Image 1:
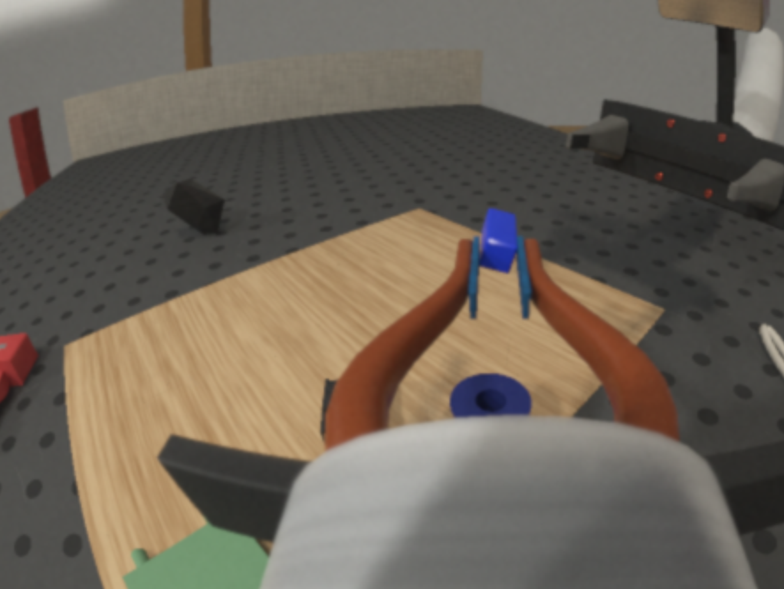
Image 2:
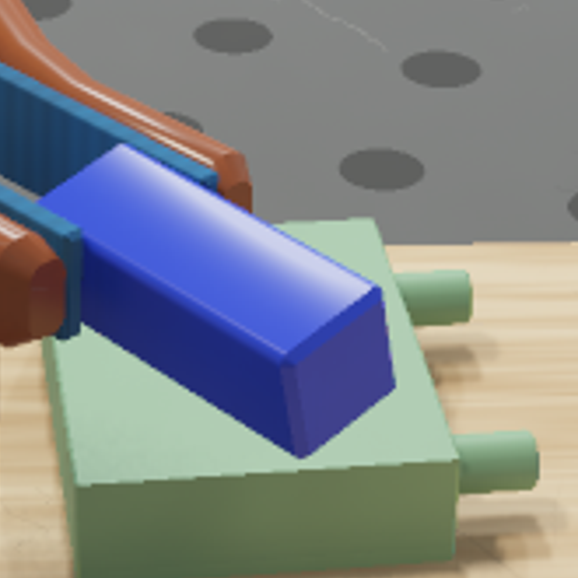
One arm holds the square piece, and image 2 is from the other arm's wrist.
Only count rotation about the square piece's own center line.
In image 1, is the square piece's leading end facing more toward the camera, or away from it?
away
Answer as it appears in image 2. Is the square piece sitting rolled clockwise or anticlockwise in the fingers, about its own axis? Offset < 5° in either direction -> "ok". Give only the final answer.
anticlockwise
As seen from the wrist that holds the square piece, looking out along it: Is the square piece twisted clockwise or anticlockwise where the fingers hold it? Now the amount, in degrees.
clockwise, 15°
